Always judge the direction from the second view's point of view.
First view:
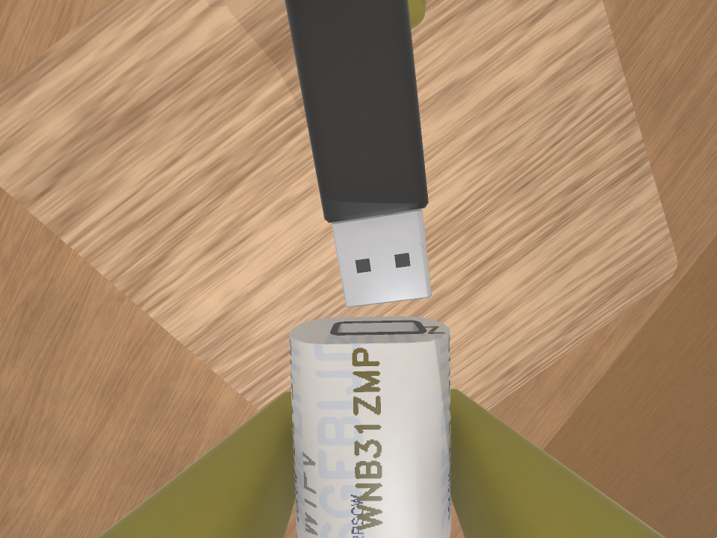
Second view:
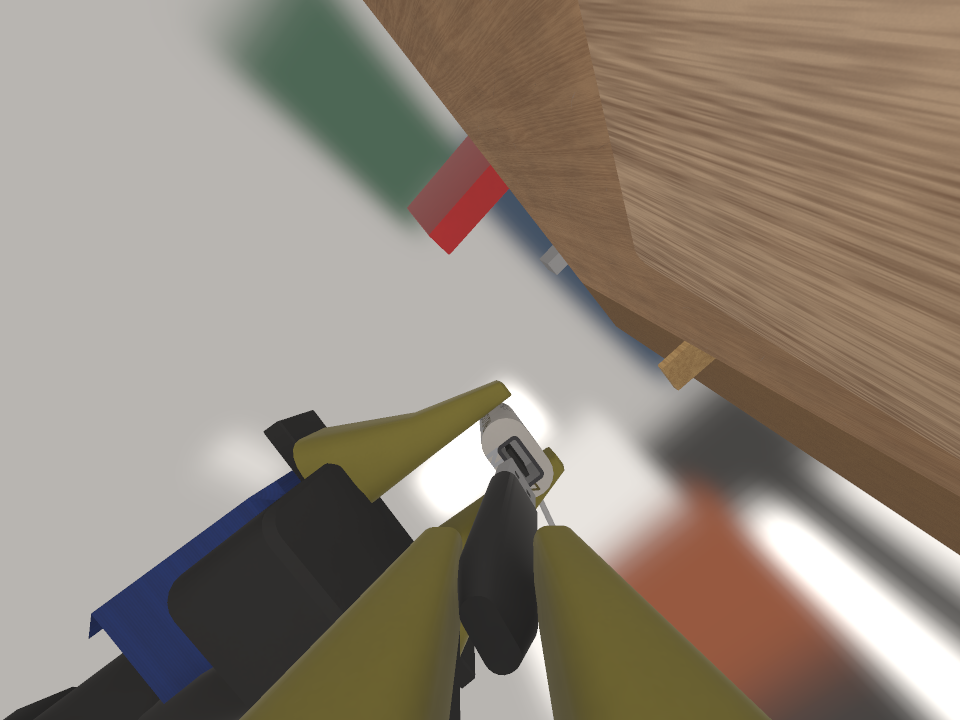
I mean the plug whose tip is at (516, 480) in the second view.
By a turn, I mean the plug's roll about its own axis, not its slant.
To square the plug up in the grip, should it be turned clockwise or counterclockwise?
clockwise
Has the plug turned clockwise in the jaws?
no
